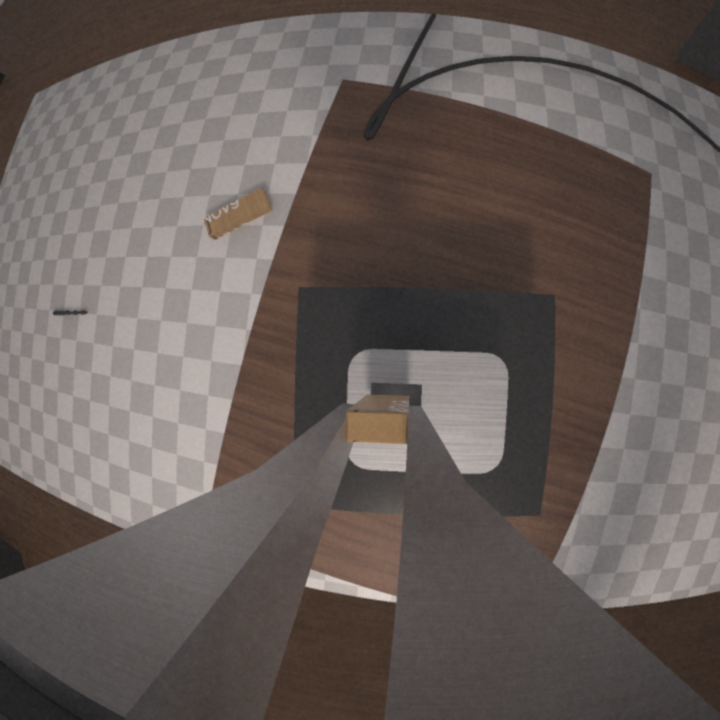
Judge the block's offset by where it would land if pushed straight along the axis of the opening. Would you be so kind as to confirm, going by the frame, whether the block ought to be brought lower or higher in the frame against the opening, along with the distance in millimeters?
Higher, 1.9 mm

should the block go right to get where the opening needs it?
yes

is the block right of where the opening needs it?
no
